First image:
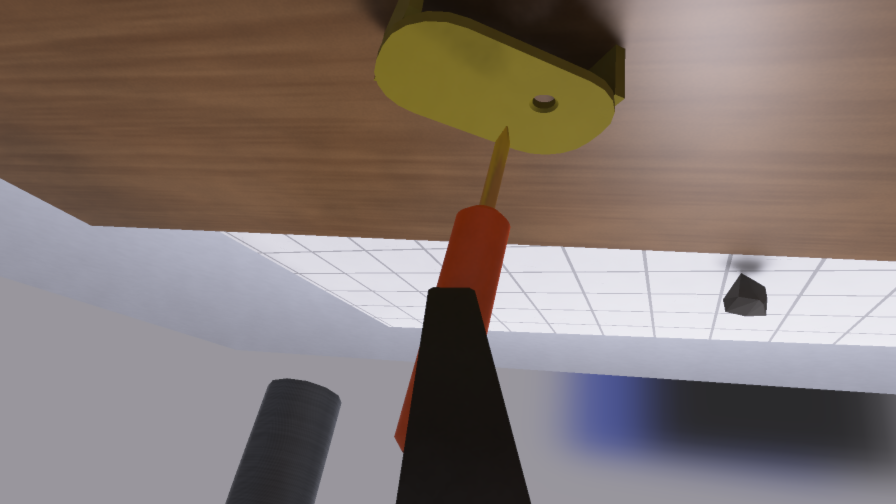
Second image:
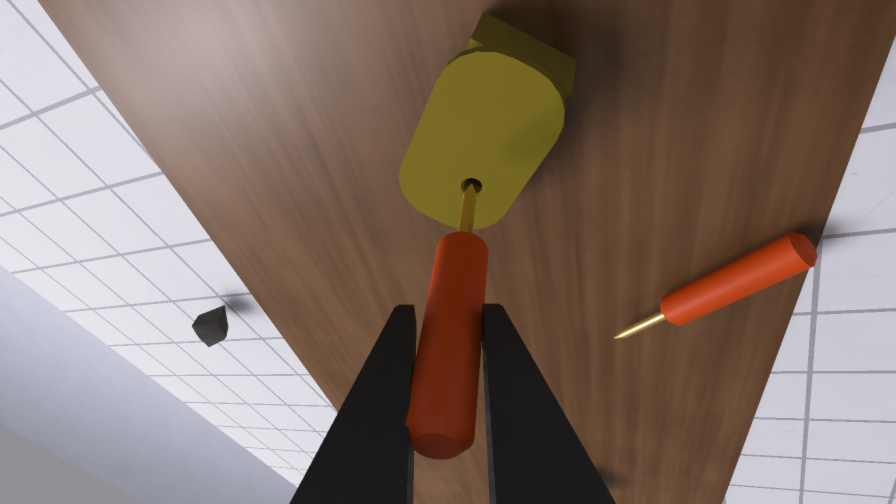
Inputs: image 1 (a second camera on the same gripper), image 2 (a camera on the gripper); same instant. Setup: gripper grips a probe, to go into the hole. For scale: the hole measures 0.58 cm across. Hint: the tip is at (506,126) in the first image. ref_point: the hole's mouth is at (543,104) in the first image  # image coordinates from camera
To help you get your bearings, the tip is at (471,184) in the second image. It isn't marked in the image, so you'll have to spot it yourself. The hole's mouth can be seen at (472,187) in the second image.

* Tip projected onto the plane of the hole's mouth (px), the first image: (510,96)
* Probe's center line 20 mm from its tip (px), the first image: (490,191)
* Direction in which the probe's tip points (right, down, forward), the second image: [0.11, -0.65, 0.75]
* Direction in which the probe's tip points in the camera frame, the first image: [0.24, -0.85, 0.47]
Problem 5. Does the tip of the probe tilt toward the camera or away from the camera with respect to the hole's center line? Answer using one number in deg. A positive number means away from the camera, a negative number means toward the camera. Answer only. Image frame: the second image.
8.0
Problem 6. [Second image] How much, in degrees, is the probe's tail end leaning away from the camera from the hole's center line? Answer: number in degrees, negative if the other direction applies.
-8.0
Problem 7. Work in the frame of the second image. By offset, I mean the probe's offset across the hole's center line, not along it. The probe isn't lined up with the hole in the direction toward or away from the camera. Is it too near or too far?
Too near
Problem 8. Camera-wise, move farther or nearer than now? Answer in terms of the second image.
Farther
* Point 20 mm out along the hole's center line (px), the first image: (538,172)
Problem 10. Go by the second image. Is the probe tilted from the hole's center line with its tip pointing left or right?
Left
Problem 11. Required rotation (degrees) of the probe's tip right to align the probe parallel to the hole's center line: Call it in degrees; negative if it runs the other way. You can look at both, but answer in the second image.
6.0
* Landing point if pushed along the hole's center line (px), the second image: (478,164)
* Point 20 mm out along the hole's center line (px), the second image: (457,233)
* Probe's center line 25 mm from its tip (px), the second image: (463,241)
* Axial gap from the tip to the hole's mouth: 9.1 mm
